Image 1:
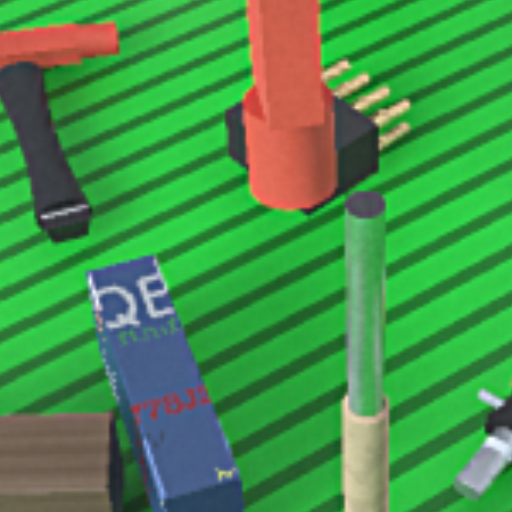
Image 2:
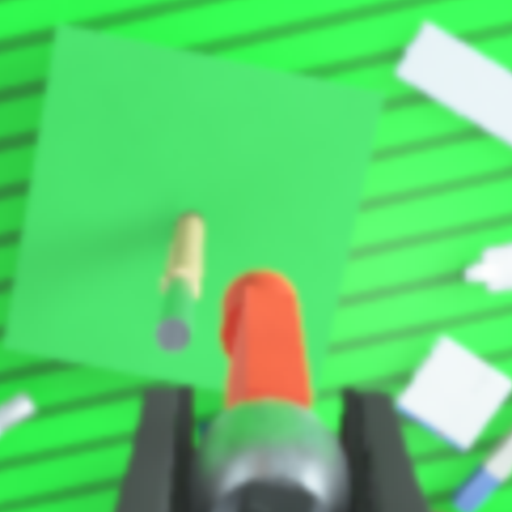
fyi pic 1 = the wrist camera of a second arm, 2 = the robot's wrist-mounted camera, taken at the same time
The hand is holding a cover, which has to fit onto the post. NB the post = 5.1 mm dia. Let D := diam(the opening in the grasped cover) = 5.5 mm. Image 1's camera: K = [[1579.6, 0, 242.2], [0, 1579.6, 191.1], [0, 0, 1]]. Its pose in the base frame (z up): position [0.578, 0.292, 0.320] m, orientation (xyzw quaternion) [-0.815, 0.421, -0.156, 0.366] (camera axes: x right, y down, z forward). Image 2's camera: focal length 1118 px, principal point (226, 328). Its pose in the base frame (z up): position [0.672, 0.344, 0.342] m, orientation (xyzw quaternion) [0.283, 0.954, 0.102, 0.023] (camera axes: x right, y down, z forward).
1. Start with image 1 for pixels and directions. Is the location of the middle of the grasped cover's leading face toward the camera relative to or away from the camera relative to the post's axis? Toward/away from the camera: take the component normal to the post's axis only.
Toward
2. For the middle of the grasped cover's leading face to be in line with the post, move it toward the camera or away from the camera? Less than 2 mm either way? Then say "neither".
Away
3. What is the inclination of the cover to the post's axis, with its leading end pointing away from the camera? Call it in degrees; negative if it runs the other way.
-7
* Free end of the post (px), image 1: (365, 204)
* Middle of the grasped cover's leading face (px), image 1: (293, 185)
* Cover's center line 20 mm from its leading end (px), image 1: (283, 31)
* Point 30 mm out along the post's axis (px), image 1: (365, 7)
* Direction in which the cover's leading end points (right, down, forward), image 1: [0.07, 0.81, 0.59]
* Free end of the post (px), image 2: (173, 335)
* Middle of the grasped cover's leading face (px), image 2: (259, 305)
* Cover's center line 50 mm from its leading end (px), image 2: (268, 482)
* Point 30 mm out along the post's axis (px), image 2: (164, 390)
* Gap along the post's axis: 13.4 mm
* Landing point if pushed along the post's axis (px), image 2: (255, 288)
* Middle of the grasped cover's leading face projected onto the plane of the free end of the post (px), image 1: (297, 268)
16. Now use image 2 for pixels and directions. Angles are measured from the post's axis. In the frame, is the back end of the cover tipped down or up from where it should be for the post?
down
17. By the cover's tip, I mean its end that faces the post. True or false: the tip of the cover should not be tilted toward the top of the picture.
True
